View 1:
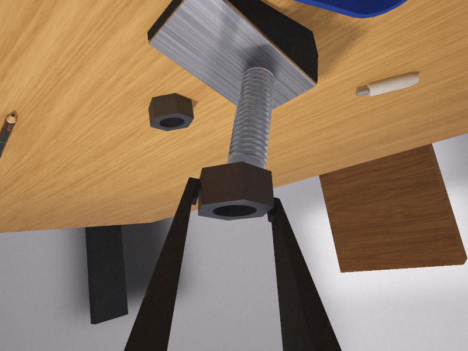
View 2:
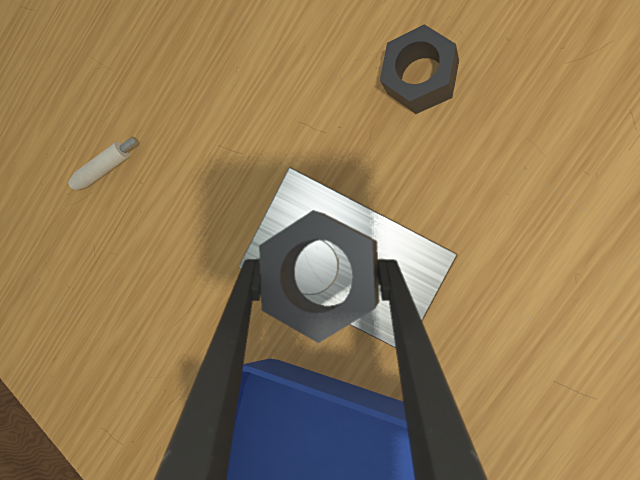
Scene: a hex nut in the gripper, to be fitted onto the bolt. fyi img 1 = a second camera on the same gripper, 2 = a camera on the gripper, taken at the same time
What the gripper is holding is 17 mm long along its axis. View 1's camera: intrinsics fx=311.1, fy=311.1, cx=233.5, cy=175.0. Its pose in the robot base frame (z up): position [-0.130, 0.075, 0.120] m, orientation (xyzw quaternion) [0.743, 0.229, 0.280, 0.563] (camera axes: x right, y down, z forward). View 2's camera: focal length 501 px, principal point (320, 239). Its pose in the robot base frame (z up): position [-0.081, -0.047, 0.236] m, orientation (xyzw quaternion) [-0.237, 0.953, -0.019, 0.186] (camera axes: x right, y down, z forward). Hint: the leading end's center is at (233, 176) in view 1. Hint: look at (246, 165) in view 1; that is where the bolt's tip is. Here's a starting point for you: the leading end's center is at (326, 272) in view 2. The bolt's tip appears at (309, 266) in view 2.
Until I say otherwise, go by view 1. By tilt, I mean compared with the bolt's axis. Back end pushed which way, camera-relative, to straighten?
Toward the camera.
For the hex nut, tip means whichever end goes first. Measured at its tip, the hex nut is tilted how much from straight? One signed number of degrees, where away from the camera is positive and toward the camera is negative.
-6°
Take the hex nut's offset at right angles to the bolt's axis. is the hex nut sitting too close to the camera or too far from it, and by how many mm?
too close to the camera, 2.0 mm
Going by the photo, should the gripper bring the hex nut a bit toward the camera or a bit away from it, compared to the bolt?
A bit away from the camera, 2.0 mm.
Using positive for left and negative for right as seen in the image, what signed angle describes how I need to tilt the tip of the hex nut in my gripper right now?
-10°
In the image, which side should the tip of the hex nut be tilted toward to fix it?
Right
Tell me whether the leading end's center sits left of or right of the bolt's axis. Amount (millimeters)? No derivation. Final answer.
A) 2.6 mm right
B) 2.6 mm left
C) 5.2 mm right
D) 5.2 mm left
D
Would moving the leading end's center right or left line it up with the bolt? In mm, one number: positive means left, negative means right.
-5.2
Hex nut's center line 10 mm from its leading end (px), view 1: (234, 196)
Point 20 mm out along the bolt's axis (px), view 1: (240, 202)
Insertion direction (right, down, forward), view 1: [0.14, -0.88, 0.46]
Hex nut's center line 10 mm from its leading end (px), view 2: (320, 274)
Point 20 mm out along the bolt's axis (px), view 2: (307, 274)
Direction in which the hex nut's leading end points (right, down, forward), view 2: [0.19, 0.00, 0.98]
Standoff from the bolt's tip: 8.4 mm
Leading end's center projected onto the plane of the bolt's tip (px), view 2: (326, 269)
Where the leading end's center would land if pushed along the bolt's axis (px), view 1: (235, 161)
